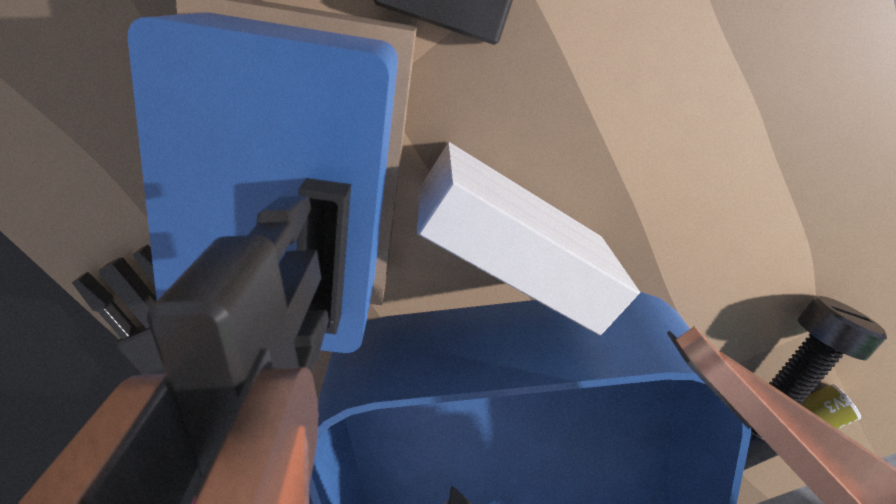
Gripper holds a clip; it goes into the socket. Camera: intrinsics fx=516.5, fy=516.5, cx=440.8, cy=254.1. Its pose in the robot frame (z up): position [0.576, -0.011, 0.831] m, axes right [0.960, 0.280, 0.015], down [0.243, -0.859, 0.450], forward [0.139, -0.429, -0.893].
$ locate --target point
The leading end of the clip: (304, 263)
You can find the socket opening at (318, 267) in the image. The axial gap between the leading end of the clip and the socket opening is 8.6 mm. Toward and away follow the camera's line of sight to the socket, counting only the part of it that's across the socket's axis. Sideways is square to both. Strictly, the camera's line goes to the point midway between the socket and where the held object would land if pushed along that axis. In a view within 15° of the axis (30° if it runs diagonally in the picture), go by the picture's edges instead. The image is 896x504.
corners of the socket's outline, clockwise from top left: (305, 197), (338, 201), (329, 329), (300, 326)
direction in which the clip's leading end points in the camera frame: [-0.01, -0.43, 0.90]
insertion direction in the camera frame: [-0.01, -0.45, 0.89]
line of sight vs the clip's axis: 30°
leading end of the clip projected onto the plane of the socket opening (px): (313, 244)
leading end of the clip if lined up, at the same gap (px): (309, 288)
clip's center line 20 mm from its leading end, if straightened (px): (276, 321)
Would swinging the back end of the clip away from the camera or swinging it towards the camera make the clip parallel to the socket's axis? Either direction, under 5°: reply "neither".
neither
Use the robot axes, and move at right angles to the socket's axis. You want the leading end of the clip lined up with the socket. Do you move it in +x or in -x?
+x
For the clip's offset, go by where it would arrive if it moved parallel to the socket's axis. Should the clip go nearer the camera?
No
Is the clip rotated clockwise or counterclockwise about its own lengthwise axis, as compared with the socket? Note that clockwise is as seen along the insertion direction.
counterclockwise
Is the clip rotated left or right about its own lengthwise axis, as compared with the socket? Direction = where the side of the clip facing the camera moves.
left
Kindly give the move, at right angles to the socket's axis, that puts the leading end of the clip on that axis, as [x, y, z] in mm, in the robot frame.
[1.9, -5.3, 0.0]
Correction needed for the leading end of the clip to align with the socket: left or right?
right
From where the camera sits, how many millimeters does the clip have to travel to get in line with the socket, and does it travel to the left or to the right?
2.9 mm, to the right
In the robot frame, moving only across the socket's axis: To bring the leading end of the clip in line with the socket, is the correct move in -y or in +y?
-y
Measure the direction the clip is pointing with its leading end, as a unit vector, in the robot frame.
[0.01, -0.01, -1.00]
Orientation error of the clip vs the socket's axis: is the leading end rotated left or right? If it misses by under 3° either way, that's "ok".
ok
